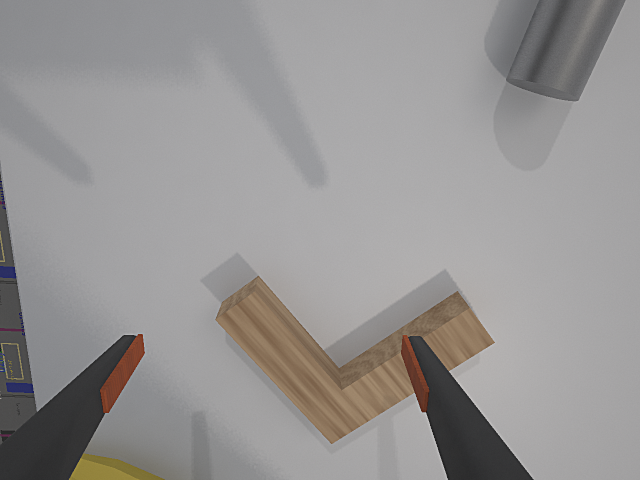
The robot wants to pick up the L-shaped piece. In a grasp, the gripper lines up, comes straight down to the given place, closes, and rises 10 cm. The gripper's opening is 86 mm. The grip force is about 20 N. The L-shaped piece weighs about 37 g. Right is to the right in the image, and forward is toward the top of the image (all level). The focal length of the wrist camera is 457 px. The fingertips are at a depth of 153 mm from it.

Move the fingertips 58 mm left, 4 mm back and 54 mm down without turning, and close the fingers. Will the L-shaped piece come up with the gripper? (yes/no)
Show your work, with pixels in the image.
Open fingertips: [52, 288] and [247, 289]
Their height above the table: 9 mm
Way in: a finger hits the L-shaped piece at [246, 297].
Answer: no

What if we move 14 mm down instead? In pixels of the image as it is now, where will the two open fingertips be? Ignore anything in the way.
[157, 322] and [393, 323]

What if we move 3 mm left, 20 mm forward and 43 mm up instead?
[55, 365] and [429, 366]

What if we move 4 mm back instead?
[145, 353] and [400, 354]

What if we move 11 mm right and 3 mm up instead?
[174, 347] and [435, 348]
